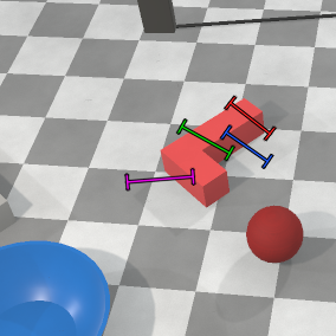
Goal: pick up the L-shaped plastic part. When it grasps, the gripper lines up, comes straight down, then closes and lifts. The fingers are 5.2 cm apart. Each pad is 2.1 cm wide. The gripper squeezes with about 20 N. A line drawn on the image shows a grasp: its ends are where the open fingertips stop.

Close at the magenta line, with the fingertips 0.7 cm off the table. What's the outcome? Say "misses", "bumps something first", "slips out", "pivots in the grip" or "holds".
bumps something first
